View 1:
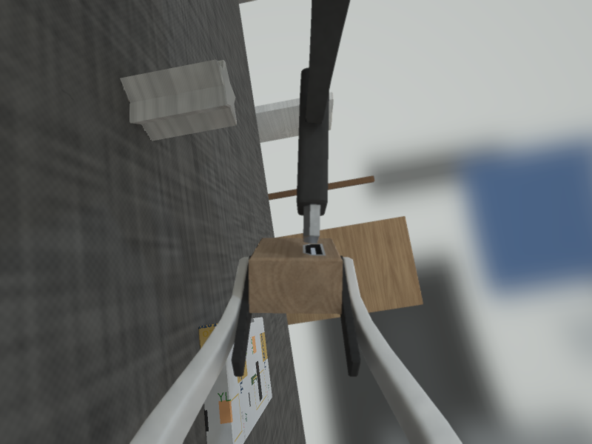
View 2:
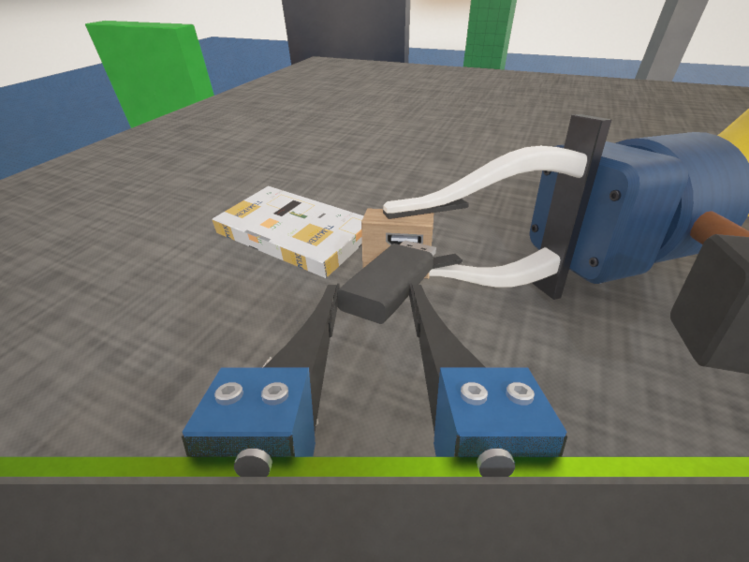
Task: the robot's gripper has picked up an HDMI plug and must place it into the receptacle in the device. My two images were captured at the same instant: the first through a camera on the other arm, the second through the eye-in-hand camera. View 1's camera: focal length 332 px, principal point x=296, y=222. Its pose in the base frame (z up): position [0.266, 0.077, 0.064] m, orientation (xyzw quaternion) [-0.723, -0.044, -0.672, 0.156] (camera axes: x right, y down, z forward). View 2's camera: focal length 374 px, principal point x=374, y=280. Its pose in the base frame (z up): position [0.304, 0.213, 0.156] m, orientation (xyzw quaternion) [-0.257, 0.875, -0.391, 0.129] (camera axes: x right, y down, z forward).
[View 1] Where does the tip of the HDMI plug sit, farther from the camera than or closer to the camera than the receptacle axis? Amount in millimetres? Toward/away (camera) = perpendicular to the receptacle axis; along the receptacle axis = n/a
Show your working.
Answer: View 1: leading end at x=310, y=240, receptacle at x=313, y=249
View 2: leading end at x=420, y=248, receptacle at x=404, y=240
Let g be the gap along the axis, d the offset away from view 1's camera, and s the offset to the right in view 1
s ≈ -0.8 mm
In view 1 it looks 2.6 mm out along the axis: 0.97 g + 0.22 d = 2.6
In view 2 it looks 7.2 mm across the axis (right is positive): -0.99 d - 0.12 s = 7.2
Solving: g = 4.3 mm, d = -7.2 mm
Answer: 7.2 mm closer
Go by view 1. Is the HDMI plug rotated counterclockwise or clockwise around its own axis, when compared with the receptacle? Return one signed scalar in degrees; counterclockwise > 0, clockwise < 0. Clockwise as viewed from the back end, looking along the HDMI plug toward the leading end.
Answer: -1
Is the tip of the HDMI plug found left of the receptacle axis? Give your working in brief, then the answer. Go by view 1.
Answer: Leading end at x=310, y=240, receptacle at x=313, y=249
Gap along the axis ≈ 4.3 mm
Pushed straight in, it lands at x=310, y=254
Its miss has a component of 2.6 px left
Scale that way ≈ 3.33 px/mm
Offset = 2.6 / 3.33 = 0.8 mm
Answer: Yes
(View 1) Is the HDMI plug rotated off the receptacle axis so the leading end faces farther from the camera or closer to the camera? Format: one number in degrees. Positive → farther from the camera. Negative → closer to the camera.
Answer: -20
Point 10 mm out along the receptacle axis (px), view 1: x=313, y=217
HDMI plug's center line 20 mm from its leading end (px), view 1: x=312, y=174
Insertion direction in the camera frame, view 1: [-0.01, 0.99, 0.14]
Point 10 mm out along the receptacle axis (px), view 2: x=402, y=251
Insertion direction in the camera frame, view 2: [0.16, -0.51, 0.84]
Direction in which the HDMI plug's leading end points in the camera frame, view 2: [0.48, -0.44, 0.76]
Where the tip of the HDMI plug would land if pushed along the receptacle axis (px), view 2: x=420, y=243
